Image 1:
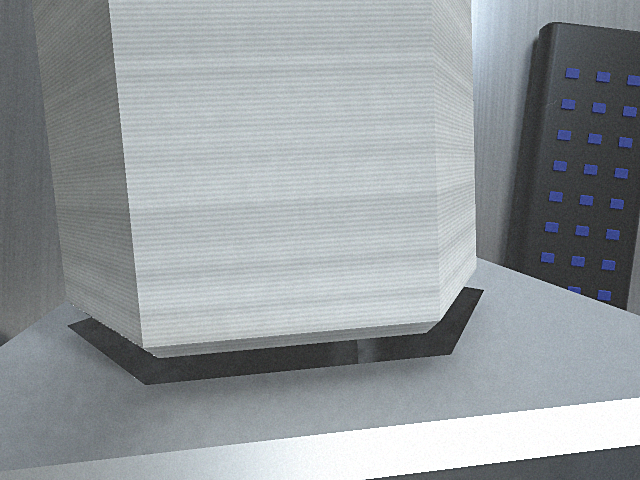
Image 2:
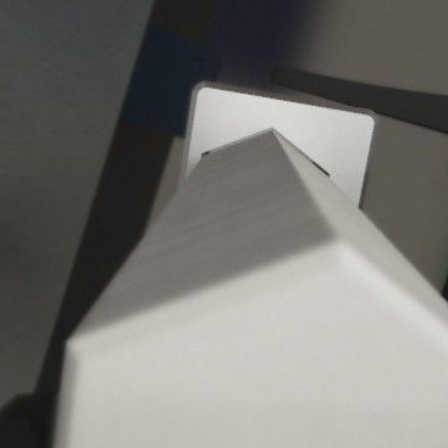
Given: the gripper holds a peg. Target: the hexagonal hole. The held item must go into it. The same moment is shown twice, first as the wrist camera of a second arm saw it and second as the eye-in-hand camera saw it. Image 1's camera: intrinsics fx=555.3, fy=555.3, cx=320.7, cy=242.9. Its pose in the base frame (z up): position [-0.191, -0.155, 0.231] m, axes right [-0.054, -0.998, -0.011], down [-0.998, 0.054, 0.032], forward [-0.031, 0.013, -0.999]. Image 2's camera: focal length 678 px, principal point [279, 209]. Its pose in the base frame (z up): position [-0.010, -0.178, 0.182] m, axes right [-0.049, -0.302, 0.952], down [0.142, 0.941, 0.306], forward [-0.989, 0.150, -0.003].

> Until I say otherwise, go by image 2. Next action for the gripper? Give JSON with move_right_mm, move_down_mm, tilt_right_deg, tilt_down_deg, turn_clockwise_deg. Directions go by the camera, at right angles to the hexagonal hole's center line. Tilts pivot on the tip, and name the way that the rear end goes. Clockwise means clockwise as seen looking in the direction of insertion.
{"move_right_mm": 0.0, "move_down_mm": -0.3, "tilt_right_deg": 0, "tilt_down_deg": 0, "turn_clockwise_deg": 0}
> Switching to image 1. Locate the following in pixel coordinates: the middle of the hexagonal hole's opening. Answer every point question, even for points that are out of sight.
[285, 306]
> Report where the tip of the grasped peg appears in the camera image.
[281, 295]
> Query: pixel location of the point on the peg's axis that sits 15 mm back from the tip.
[271, 143]
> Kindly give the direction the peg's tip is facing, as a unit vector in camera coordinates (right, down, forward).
[0.06, 0.99, 0.13]
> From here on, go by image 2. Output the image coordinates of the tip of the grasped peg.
[260, 202]
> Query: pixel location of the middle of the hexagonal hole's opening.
[260, 200]
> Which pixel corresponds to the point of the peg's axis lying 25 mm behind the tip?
[261, 218]
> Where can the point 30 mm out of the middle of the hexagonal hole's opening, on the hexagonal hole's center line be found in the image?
[262, 220]
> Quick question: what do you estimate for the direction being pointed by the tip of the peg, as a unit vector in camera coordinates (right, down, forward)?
[-0.04, -0.17, 0.98]
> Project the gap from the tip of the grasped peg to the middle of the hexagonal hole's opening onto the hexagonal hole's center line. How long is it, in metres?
0.001 m
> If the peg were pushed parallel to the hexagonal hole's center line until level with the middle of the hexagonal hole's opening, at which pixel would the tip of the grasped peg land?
[260, 201]
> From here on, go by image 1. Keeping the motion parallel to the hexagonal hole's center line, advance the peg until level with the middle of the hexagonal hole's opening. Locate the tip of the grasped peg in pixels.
[282, 307]
